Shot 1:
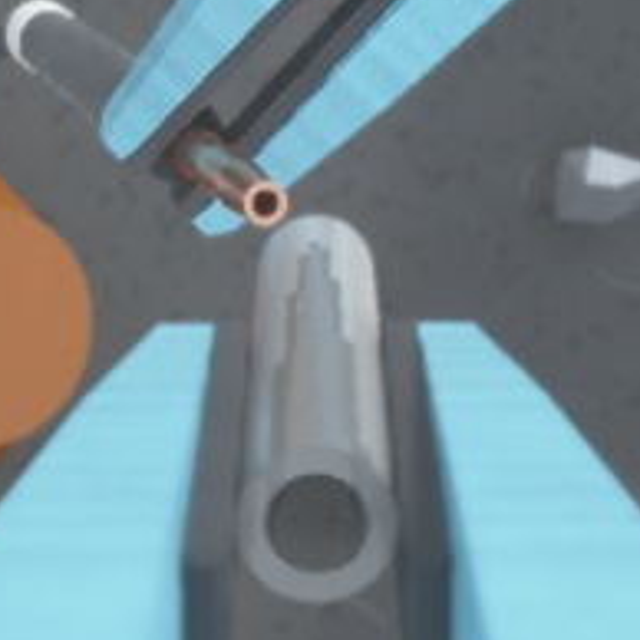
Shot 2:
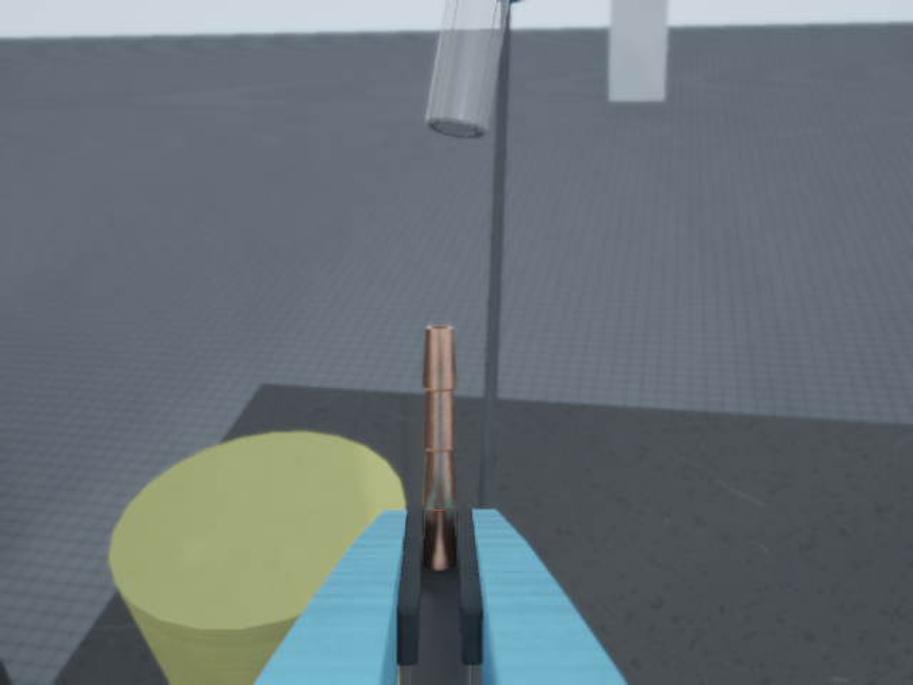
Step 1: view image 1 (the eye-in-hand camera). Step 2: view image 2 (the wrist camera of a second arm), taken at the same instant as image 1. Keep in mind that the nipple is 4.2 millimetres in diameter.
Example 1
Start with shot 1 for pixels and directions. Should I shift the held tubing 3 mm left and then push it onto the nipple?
Not yet. That move goes the wrong way. Swing the held tubing's rear end 15.4° right and 2.6° toward the top of the picture, pivoting on its leading end. Move the held tubing 3 mm right. Then guide it straight on.
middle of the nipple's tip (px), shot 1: [265, 203]
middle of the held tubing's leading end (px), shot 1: [315, 269]
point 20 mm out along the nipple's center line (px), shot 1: [341, 260]
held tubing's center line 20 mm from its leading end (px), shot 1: [316, 368]
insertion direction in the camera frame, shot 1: [-0.28, -0.06, 0.96]
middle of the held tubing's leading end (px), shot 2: [455, 129]
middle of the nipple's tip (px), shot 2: [439, 327]
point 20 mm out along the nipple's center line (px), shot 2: [439, 154]
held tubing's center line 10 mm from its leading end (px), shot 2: [470, 45]
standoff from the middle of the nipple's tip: 23 mm
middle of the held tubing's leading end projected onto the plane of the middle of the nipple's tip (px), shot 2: [455, 325]
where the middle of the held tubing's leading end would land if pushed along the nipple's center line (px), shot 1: [232, 203]
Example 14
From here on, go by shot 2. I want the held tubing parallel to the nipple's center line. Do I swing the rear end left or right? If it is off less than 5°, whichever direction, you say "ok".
left
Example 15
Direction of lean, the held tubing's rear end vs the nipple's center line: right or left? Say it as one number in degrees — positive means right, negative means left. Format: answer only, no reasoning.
9.3
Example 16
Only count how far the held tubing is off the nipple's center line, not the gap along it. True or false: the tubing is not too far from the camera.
False
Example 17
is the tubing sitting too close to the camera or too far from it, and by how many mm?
too far from the camera, 2 mm
